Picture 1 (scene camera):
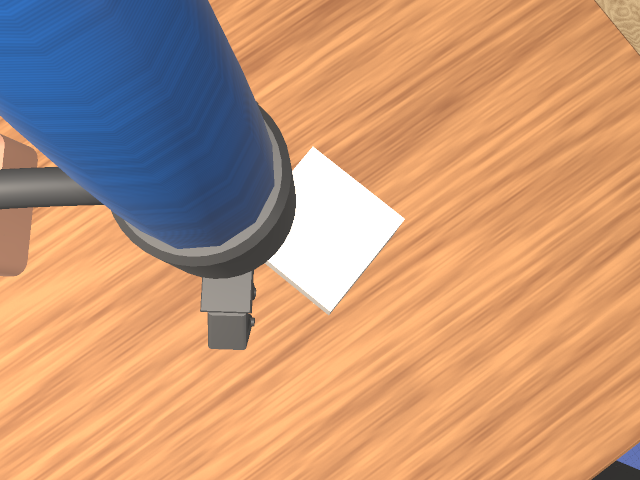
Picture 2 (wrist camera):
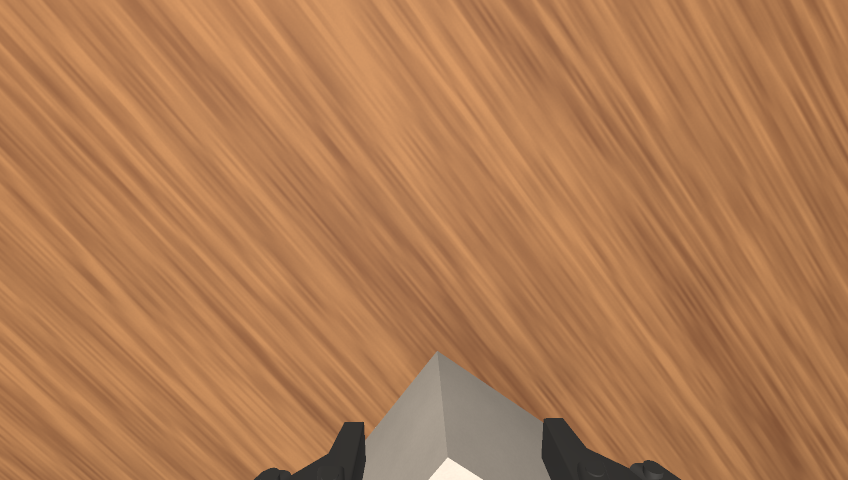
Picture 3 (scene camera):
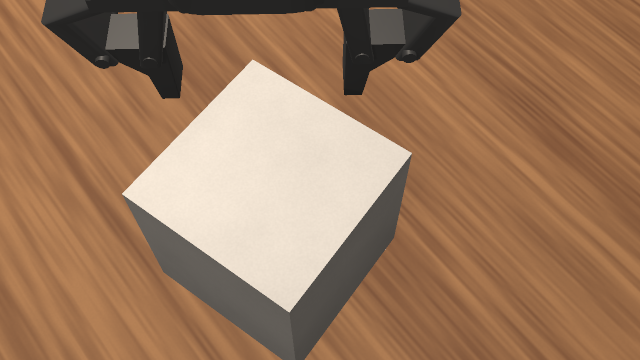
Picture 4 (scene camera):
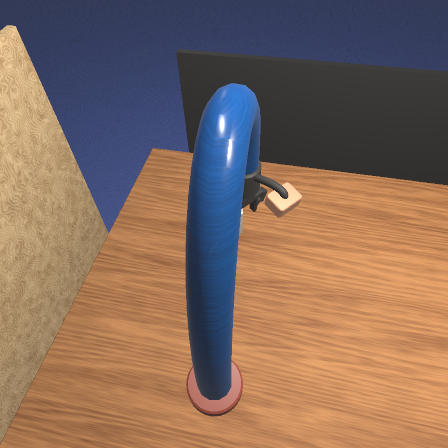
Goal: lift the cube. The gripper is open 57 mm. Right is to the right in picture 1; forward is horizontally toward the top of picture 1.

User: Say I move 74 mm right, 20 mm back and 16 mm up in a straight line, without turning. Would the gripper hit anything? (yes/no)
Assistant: yes
